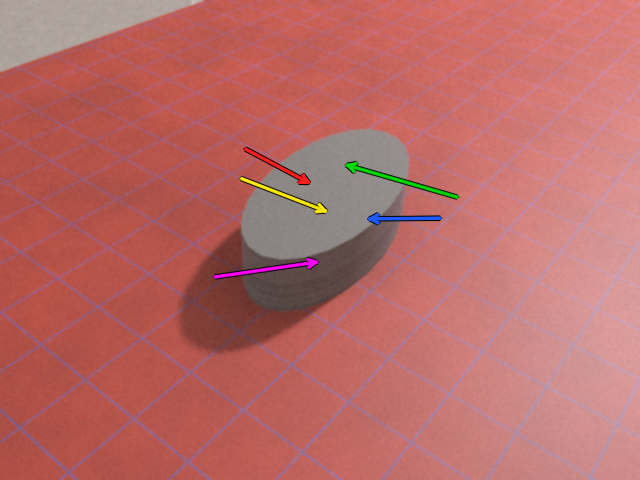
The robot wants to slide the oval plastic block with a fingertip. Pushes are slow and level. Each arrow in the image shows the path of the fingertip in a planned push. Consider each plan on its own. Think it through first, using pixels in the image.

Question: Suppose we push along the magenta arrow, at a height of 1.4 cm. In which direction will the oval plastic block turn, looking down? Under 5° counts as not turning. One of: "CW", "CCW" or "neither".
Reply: Center of mass: (329, 211)
Path: (215, 276) to (316, 262)
Looking along the push, its line passes 3.9 cm right of the center of mass.
Pushing on the right turns it counterclockwise.
Answer: CCW

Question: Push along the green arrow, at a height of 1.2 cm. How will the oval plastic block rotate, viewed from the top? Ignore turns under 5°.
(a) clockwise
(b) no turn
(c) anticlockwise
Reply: Center of mass: (329, 211)
Path: (456, 197) to (347, 165)
Looking along the push, its line passes 6.1 cm right of the center of mass.
Pushing on the right turns it counterclockwise.
Answer: c
